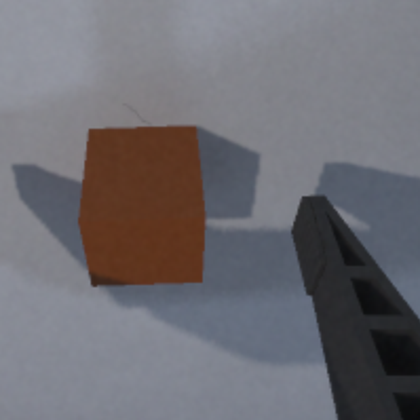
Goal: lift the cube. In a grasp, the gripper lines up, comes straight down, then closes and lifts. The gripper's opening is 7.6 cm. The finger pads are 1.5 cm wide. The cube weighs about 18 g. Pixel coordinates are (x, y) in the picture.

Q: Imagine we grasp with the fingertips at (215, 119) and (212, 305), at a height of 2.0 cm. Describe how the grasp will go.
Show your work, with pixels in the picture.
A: Way in: clear.
The fingers overlap it by 0.7 cm from their tips.
Width at the pads: 2.6 cm
Once gripped, the pads press on it head-on.
Weight: about 18 g
Center of mass: (144, 204), 1.3 cm horizontally from the middle of where it's gripped
The pads can hold that.
Answer: It's held firmly, and lifts cleanly.
